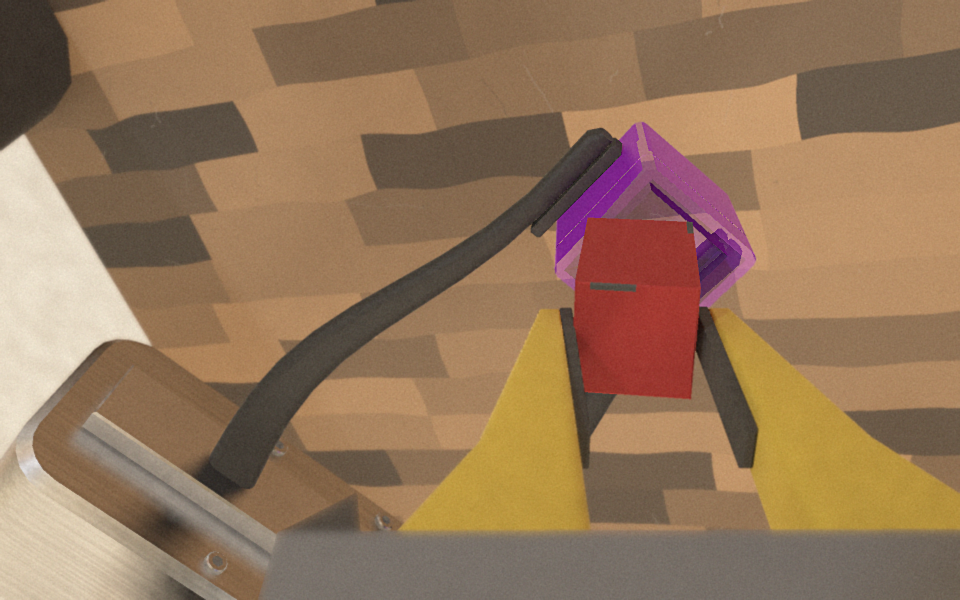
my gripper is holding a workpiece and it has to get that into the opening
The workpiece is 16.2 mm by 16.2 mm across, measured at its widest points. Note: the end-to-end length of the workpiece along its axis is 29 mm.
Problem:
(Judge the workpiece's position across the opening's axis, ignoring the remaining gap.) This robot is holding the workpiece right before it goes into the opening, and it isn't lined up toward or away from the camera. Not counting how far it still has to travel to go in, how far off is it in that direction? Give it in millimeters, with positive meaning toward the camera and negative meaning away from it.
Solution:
+1 mm
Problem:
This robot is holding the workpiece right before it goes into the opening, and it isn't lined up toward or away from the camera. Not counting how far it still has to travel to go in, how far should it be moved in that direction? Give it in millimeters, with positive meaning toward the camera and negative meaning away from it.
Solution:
-1 mm
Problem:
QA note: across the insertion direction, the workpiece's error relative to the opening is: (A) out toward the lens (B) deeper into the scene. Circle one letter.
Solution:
A
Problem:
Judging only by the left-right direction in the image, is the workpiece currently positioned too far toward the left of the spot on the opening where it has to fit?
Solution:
Yes
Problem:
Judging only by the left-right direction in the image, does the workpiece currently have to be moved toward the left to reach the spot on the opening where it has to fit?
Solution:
No
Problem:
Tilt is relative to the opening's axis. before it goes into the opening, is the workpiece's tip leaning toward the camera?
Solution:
no
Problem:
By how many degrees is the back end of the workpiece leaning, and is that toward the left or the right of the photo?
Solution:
4°, toward the left.
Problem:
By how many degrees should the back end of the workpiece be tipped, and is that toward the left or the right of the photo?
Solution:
4°, toward the right.
